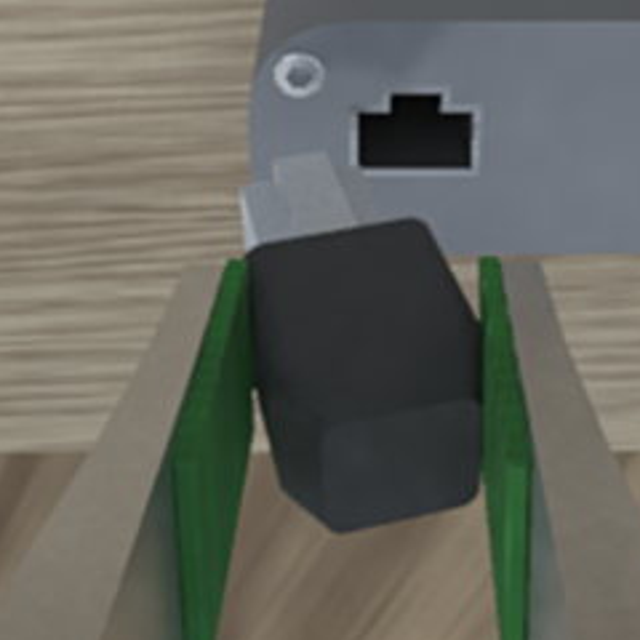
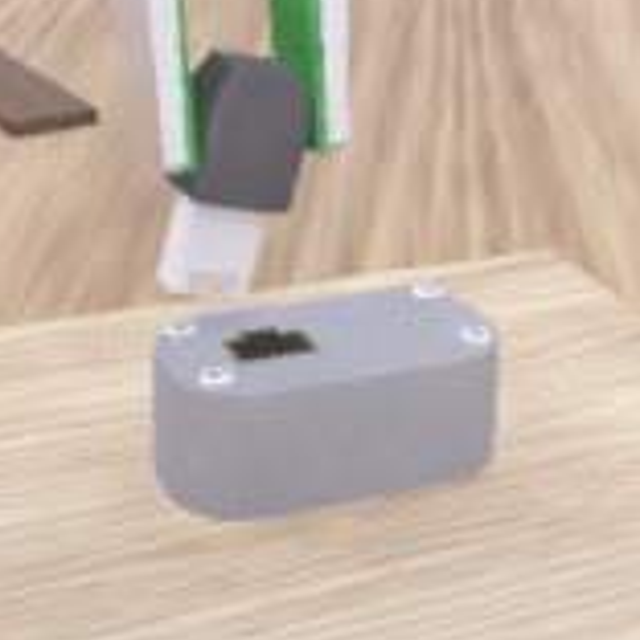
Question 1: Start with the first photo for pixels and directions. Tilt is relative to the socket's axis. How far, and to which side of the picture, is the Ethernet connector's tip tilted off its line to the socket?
15° to the left
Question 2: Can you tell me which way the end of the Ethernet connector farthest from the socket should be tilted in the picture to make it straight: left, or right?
Left
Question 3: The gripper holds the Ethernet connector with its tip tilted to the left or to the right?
The tip is tilted to the left.
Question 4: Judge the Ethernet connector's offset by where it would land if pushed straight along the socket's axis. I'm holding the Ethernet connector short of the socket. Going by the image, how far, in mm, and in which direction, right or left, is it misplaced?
11.3 mm, left
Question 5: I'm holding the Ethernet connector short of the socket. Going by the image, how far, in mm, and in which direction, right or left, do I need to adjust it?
11.3 mm, right
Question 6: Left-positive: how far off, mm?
11.3 mm
